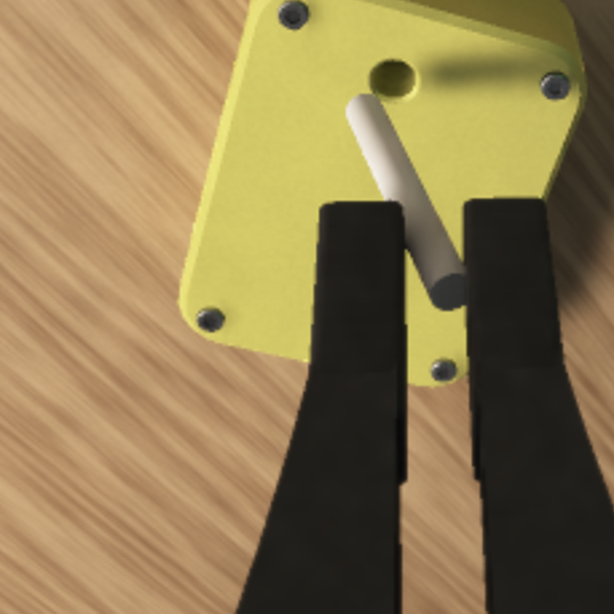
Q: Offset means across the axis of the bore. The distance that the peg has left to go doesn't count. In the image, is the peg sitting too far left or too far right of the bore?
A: Left

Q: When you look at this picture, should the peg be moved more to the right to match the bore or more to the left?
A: right

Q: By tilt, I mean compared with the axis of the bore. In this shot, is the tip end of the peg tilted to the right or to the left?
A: It's tilted to the left.

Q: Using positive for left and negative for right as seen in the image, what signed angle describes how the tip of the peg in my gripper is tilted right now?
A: 14°

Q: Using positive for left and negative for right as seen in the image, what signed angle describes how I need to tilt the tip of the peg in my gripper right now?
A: -14°
